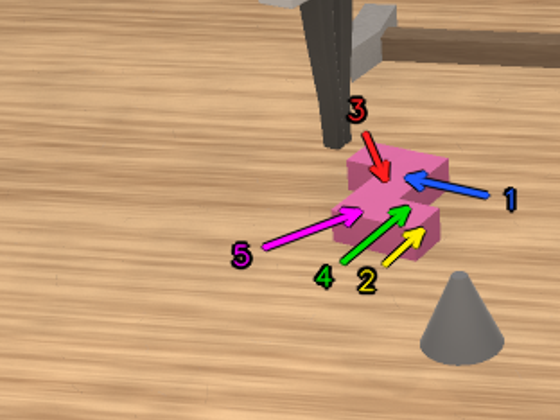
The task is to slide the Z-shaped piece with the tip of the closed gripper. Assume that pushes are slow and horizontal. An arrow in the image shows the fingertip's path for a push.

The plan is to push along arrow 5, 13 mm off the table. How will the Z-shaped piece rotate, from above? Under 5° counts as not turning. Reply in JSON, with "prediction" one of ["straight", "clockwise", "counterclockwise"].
{"prediction": "straight"}
